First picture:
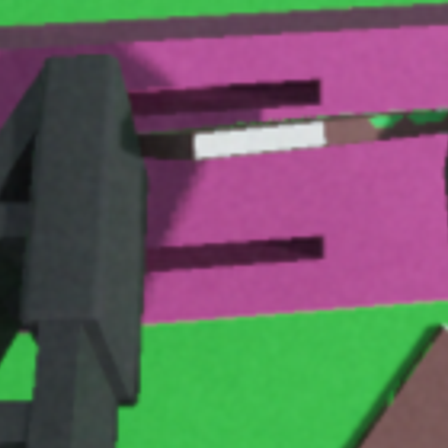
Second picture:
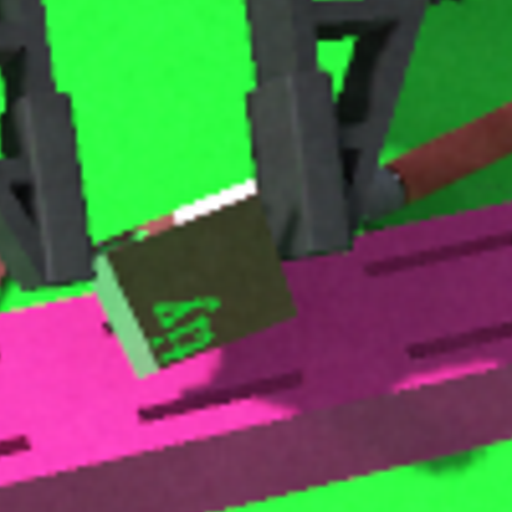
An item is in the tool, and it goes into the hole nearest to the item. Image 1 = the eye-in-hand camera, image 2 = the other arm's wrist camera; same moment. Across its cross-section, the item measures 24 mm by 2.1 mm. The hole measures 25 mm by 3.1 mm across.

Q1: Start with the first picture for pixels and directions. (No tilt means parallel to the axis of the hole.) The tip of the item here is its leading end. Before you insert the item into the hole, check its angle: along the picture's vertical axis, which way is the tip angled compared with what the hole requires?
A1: Down

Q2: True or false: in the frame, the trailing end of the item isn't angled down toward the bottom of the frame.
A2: True

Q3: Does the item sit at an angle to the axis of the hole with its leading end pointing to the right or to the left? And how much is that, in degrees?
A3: 14° left

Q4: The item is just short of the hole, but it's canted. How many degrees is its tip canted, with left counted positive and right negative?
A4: +14°

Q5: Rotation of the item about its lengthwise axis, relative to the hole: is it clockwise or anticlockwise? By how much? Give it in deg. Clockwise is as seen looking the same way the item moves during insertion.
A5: 0°

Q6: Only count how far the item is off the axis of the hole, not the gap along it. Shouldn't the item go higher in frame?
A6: Yes

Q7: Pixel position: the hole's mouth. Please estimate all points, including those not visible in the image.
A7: (210,98)

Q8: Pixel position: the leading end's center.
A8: (218,135)

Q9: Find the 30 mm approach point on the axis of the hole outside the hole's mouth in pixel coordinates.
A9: (233,175)

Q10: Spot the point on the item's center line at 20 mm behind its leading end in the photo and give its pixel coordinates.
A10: (285,133)

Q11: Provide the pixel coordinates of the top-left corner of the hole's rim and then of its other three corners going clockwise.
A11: (96,91), (320,78), (321,105), (99,119)

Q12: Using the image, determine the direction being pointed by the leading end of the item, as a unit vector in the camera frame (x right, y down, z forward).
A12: [-0.35, -0.07, 0.93]

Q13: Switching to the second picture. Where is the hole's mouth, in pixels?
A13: (223,396)

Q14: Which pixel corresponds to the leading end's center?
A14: (216,342)

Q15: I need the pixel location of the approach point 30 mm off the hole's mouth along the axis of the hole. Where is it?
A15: (215,234)

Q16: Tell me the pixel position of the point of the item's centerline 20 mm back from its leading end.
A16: (186,269)

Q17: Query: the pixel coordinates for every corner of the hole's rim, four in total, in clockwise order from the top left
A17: (135,409), (302,370), (309,384), (141,423)

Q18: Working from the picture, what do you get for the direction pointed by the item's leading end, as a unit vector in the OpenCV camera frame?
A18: [0.13, 0.35, 0.93]

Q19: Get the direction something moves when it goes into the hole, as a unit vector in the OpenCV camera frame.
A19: [-0.02, 0.63, 0.78]

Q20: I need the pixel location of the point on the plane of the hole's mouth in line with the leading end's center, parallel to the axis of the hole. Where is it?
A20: (218,387)

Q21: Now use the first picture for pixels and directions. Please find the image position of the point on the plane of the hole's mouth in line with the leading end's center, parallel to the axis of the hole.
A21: (212,115)

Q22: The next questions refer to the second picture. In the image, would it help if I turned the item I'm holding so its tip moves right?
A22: No

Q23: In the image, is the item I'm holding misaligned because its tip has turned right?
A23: Yes

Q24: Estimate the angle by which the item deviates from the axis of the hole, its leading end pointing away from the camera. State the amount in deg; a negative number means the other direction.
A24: 17

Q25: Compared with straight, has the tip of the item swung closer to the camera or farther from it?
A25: farther
